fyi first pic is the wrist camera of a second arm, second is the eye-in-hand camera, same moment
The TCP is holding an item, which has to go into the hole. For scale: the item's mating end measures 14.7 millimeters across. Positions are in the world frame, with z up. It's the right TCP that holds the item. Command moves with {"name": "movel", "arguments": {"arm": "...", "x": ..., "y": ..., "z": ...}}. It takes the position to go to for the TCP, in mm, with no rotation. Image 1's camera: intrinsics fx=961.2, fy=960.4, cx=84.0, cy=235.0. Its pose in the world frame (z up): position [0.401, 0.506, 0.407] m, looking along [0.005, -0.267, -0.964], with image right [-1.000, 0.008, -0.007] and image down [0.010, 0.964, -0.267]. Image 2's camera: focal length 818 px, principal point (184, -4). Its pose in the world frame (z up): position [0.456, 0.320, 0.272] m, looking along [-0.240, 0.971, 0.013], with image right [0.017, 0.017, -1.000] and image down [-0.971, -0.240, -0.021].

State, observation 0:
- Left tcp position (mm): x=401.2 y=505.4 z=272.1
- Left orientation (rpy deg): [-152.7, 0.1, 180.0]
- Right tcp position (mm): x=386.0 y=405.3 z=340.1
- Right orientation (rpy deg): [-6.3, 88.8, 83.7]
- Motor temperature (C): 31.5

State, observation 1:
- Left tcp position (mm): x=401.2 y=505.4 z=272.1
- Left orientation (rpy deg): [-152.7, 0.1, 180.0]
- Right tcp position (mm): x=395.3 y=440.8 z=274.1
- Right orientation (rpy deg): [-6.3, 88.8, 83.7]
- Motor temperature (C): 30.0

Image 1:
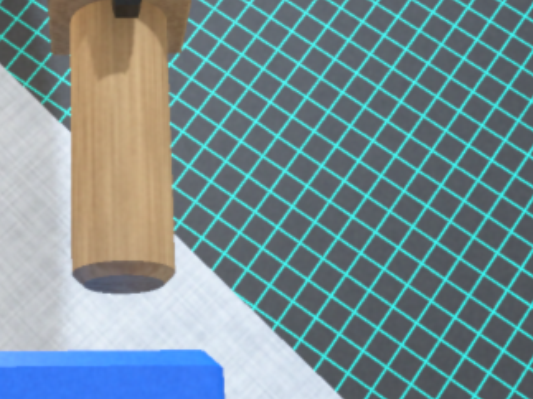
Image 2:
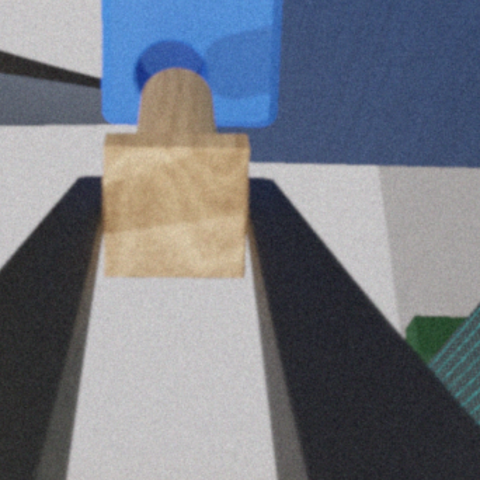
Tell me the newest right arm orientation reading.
[-6.3, 88.8, 83.7]

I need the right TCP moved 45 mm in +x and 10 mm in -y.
{"name": "movel", "arguments": {"arm": "right", "x": 440.3, "y": 430.8, "z": 274.1}}
